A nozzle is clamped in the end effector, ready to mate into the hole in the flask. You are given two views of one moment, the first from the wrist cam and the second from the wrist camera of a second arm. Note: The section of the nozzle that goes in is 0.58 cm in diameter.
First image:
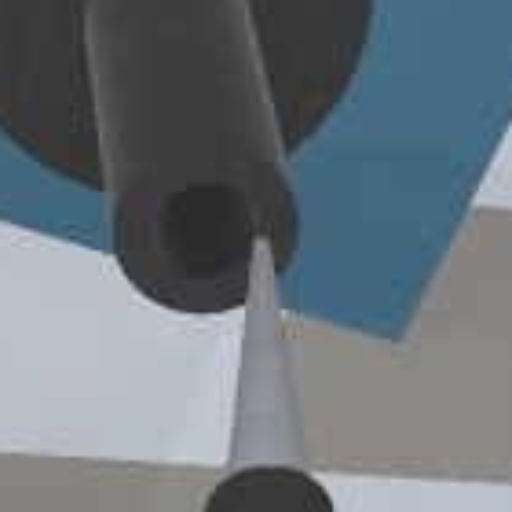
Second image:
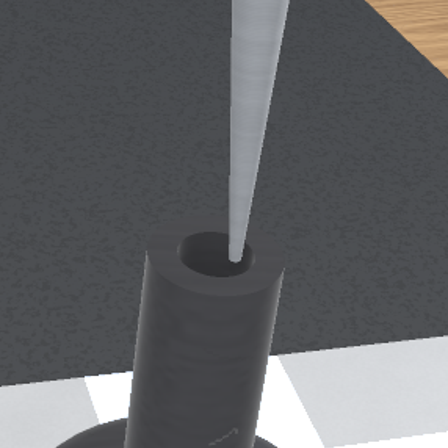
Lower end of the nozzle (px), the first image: (261,244)
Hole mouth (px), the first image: (206,231)
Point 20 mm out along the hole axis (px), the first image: (235,389)
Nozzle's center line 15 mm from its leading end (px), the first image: (264,361)
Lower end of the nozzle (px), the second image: (234,259)
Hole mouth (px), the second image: (216,254)
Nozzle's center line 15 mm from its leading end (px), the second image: (249,115)
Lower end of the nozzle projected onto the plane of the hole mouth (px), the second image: (232,276)
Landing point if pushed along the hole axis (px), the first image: (258,229)
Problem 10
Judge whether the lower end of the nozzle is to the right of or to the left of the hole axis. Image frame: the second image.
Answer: Right
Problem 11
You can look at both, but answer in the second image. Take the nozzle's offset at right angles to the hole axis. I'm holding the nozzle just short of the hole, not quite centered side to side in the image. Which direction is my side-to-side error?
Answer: Rightward.
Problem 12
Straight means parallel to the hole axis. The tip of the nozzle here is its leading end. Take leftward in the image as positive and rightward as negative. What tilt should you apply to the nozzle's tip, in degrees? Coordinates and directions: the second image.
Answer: 3°
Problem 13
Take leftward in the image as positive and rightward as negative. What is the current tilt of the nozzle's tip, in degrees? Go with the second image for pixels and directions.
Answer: -3°
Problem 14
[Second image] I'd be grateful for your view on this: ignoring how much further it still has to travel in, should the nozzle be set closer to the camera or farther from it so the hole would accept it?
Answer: farther
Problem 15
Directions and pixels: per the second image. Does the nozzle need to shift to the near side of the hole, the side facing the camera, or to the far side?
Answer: far
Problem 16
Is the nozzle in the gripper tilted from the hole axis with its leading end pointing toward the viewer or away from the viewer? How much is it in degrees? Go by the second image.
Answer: 5° toward
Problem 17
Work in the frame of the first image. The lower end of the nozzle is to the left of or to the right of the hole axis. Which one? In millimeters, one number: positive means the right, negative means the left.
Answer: 3.7
